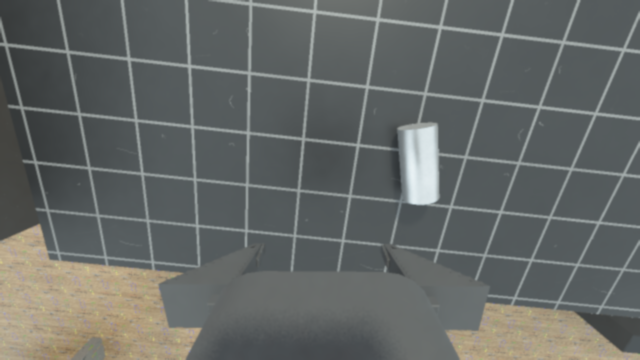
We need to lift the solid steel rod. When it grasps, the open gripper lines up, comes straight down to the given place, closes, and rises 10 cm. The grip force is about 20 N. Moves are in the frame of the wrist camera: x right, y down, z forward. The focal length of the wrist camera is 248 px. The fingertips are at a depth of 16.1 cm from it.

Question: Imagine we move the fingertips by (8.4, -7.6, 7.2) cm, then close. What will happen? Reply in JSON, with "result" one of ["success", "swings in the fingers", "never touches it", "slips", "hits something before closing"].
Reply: {"result": "success"}

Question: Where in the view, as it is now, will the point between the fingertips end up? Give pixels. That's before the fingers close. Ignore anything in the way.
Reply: (410, 145)

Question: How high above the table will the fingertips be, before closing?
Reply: 1.5 cm
